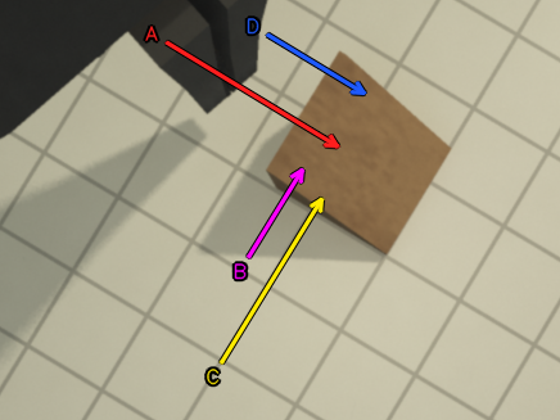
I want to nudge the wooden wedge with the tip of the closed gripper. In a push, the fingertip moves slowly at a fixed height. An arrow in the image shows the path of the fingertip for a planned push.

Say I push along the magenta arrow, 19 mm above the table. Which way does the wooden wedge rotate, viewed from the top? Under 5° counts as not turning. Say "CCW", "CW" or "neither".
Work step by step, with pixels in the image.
The push goes from (248, 256) to (301, 170).
In the image, it goes mostly up.
The center of mass is at (348, 153). Projected to the push's height, it's at (349, 144).
The push's line passes left of the center of mass.
Pushing up, left of the center of mass, turns it clockwise.
Answer: CW
